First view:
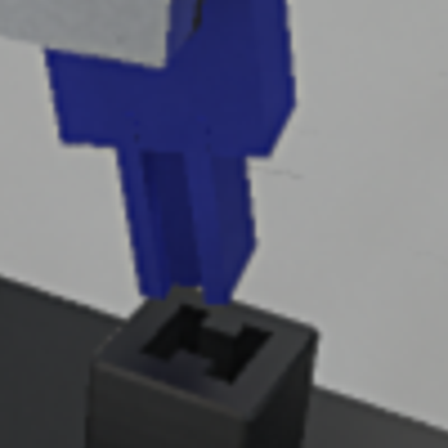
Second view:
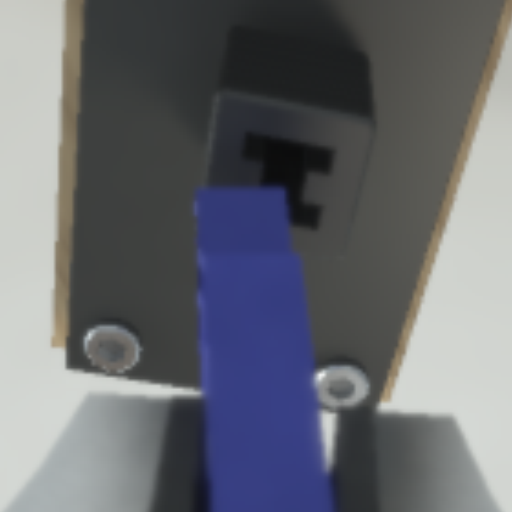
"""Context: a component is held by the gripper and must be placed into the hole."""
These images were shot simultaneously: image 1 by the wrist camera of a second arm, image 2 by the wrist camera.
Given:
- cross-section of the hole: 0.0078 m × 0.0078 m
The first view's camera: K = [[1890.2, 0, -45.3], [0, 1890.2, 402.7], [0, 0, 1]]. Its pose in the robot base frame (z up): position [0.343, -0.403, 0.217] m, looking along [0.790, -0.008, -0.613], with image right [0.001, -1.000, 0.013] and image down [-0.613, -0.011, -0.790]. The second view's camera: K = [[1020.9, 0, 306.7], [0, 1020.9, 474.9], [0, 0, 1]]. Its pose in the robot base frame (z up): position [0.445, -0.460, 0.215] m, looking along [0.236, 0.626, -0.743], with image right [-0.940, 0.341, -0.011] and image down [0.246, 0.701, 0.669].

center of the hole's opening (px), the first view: (206,342)
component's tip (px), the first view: (199,274)
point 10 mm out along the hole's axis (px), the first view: (219,232)
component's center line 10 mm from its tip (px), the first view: (183,166)
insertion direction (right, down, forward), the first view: [-0.01, 0.79, 0.61]
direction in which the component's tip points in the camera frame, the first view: [0.19, 0.75, 0.63]
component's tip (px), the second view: (239,221)
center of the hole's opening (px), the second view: (283,182)
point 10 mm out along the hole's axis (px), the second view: (279,239)
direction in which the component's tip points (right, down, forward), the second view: [-0.09, -0.79, 0.61]
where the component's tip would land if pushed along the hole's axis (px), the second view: (241,202)
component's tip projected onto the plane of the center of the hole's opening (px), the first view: (194,311)
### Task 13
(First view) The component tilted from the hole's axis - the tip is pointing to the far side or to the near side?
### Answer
far side
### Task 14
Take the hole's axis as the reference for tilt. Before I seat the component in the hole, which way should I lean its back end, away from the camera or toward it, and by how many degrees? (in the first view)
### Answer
Away from the camera, by 4 degrees.
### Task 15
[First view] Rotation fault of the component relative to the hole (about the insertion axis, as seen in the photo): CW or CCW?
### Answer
CCW
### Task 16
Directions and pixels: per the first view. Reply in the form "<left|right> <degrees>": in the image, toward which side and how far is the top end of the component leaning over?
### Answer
left 11
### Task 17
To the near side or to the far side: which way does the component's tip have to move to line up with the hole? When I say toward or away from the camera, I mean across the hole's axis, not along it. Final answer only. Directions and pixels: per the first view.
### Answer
near side
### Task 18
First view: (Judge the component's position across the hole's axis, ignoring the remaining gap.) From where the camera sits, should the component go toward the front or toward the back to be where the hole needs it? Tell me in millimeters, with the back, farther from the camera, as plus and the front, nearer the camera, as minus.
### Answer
-4.0 mm
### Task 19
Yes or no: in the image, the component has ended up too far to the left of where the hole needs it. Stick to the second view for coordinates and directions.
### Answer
Yes
